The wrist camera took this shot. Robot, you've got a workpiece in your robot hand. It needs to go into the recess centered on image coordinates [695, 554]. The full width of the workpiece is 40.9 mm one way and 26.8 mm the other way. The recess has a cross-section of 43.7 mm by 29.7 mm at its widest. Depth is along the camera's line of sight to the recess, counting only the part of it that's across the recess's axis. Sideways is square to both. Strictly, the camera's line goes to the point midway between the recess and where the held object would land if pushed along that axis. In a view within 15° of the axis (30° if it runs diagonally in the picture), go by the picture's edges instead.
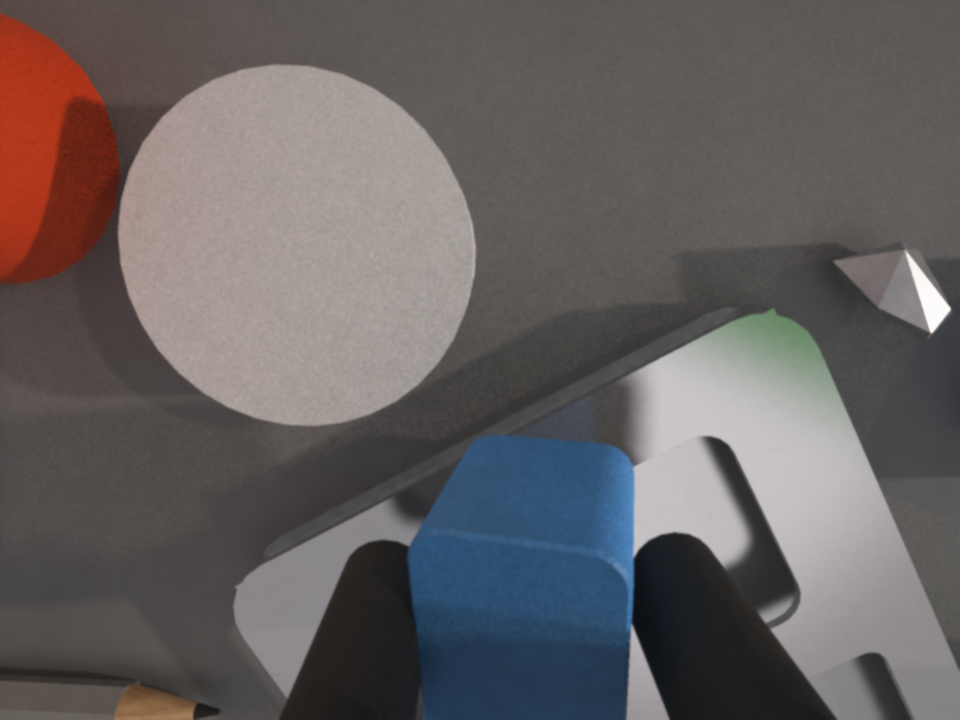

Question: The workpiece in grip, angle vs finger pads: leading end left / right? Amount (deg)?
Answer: right, 15°

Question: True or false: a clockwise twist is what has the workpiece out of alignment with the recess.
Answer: True

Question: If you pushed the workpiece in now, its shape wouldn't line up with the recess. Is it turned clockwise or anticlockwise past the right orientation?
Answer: It's turned clockwise past it.

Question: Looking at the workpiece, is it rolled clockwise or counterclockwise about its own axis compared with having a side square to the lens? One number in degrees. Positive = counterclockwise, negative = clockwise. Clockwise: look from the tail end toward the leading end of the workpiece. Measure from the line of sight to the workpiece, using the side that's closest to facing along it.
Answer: +11

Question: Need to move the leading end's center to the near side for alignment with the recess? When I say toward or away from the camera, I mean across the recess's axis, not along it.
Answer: no

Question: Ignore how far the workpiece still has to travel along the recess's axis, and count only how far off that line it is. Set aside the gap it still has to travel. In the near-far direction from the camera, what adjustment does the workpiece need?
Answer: Move it farther from the camera.
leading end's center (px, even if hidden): [547, 547]
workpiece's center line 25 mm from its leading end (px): [518, 671]
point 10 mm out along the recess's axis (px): [717, 586]
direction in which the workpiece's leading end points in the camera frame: [0.26, -0.31, 0.91]
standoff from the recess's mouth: 11.4 mm
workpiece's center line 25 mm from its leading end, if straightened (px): [571, 656]
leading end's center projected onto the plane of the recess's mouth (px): [541, 514]
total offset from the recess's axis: 30.9 mm
